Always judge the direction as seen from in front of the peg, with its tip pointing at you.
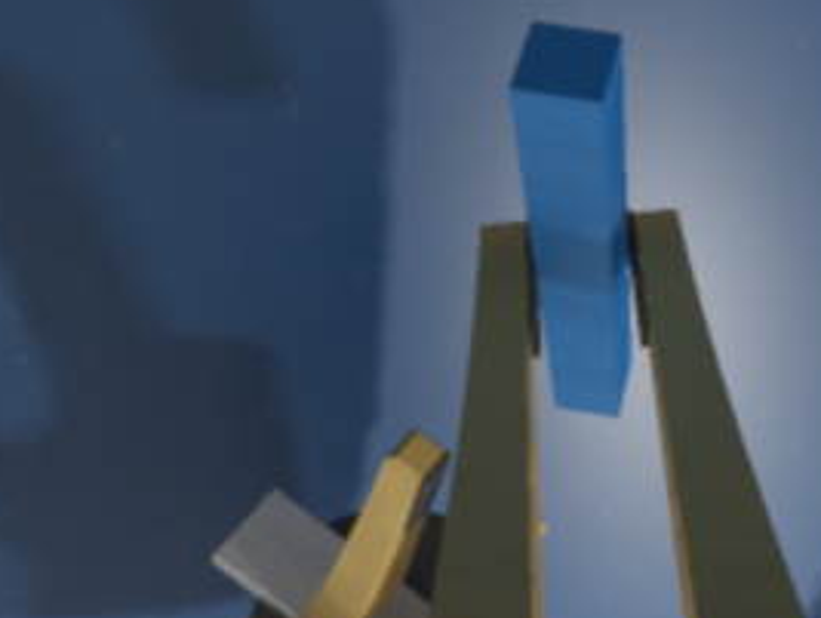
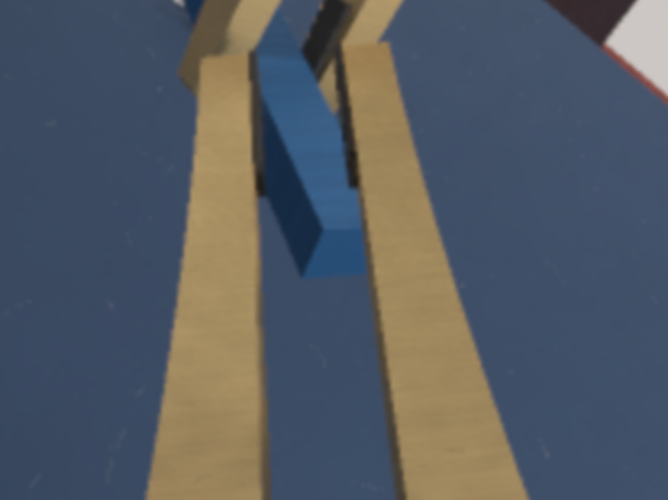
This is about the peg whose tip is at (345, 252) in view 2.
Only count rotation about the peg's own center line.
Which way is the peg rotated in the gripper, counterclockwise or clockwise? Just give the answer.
counterclockwise
